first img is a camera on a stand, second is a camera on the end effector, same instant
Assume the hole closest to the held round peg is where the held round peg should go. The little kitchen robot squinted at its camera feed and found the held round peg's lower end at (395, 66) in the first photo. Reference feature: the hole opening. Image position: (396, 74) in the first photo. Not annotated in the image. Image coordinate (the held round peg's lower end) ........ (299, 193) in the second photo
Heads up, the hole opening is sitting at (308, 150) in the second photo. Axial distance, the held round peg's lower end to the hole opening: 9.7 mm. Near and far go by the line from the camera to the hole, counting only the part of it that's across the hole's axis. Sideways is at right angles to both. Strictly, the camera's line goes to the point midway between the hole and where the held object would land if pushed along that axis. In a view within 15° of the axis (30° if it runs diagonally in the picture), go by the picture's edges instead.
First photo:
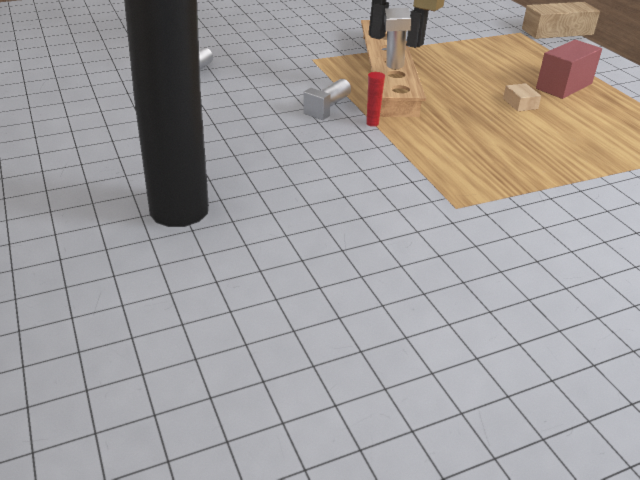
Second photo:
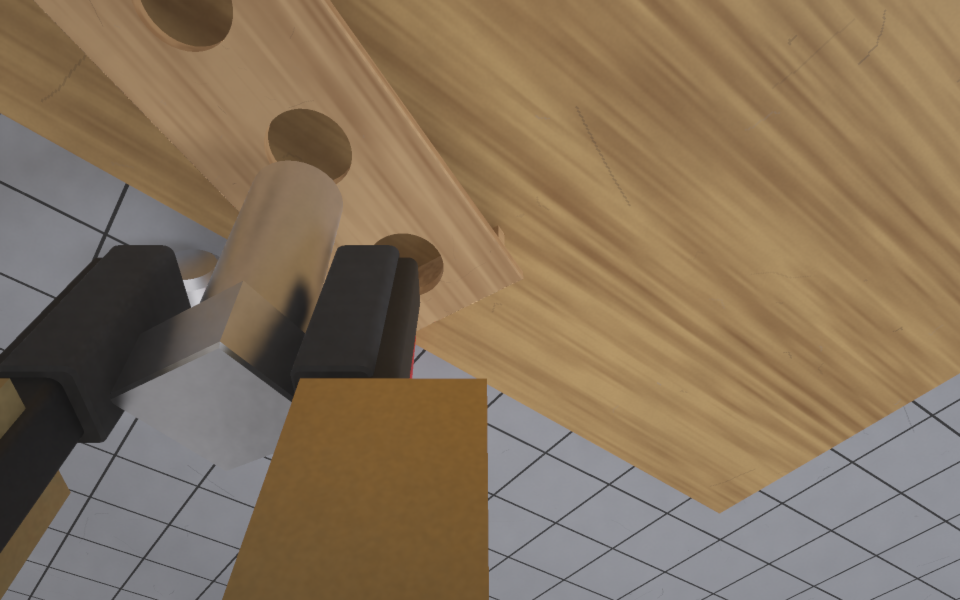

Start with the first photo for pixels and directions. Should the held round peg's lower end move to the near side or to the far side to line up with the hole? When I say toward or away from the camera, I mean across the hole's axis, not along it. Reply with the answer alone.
far side

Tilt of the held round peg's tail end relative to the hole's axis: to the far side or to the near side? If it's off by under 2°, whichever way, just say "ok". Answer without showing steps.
near side

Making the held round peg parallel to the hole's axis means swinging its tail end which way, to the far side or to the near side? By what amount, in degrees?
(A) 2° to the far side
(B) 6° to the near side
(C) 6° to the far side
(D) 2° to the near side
C

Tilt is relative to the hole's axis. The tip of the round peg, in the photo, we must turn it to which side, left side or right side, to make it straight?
left

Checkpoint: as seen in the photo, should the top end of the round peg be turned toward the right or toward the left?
right

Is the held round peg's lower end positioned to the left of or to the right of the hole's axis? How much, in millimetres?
left, 1.9 mm
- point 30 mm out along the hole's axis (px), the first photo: (399, 44)
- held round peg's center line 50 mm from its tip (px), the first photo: (397, 16)
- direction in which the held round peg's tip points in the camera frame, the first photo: [0.04, 0.73, 0.68]
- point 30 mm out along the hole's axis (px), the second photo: (270, 228)
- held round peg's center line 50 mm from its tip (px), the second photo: (228, 401)
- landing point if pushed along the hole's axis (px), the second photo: (310, 170)
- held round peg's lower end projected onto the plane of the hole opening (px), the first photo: (394, 75)
